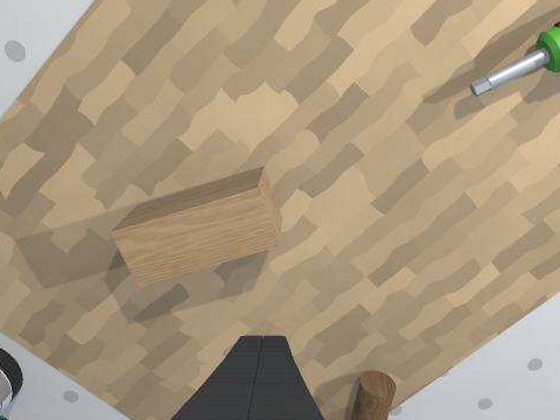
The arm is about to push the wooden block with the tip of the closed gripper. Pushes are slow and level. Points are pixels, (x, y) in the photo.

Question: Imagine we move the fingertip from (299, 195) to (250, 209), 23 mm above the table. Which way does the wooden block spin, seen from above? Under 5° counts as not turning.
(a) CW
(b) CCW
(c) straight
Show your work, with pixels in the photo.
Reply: In the photo, it goes mostly left.
The center of mass is at (203, 224).
The push's line passes through the center of mass.
Pushing left, through the center of mass, slides it with almost no turn.
Answer: c
